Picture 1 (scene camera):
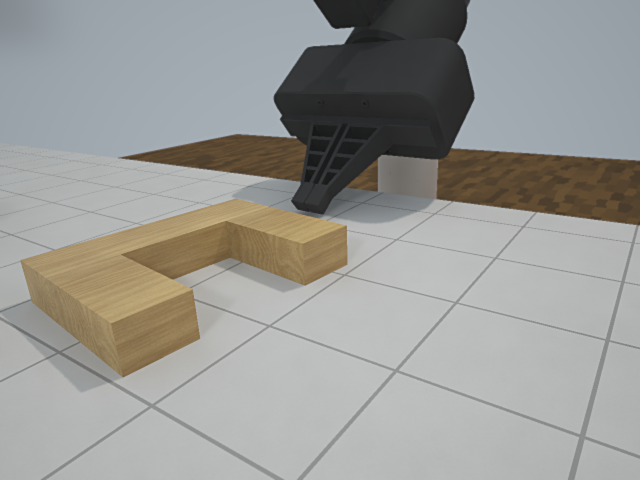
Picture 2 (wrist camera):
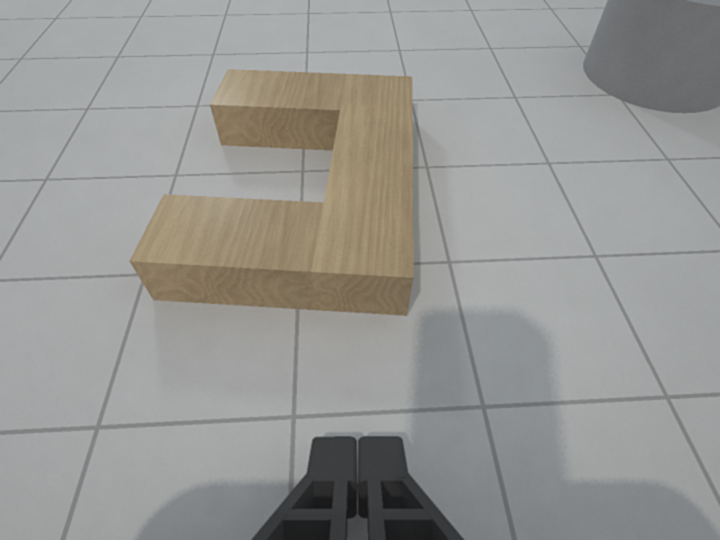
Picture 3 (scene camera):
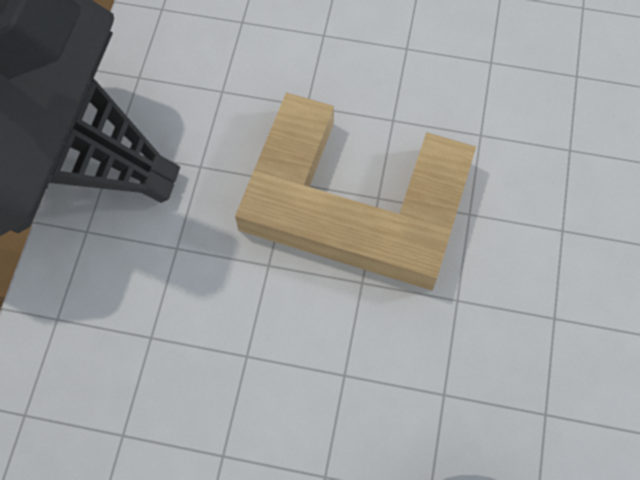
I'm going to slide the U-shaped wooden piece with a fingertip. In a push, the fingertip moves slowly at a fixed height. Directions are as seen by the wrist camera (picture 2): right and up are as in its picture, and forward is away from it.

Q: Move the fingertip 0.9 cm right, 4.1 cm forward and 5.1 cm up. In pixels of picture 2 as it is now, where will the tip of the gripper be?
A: [385, 246]

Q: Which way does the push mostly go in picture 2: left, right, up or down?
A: up

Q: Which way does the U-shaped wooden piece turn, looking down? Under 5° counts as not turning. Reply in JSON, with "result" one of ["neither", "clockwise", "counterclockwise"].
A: {"result": "counterclockwise"}

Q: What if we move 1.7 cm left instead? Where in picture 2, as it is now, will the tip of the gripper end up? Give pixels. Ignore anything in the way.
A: [286, 454]
